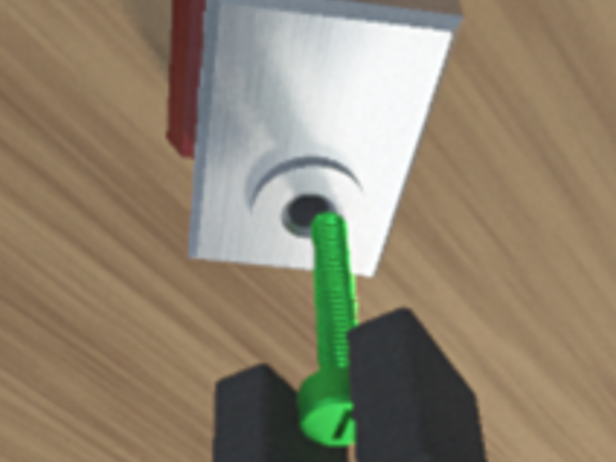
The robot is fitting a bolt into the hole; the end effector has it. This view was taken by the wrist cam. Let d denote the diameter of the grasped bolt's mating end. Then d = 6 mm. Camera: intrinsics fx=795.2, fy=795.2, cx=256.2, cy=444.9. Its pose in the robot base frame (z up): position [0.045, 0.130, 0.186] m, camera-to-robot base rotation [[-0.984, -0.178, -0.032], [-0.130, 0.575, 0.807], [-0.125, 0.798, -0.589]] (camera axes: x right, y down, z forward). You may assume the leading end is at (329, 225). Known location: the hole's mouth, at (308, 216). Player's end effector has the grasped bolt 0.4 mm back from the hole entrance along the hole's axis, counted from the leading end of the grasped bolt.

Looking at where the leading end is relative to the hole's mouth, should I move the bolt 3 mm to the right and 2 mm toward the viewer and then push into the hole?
No. That move goes the wrong way. Tilt the bolt's tail end 5 degrees toward the viewer, pivoting on its leading end. Shift the bolt 3 mm to the left and 2 mm toward the viewer. Then slide it straight in.

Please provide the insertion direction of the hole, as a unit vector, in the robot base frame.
[0.13, 0.00, -0.99]

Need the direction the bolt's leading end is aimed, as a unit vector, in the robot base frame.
[0.14, -0.08, -0.99]
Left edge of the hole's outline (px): (288, 218)
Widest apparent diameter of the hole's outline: 42 px
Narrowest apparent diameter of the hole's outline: 34 px
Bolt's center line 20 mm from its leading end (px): (336, 327)
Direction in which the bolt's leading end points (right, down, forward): [0.00, -0.86, 0.51]
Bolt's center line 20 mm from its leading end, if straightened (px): (338, 319)
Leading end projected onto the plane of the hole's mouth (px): (329, 223)
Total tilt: 5 degrees
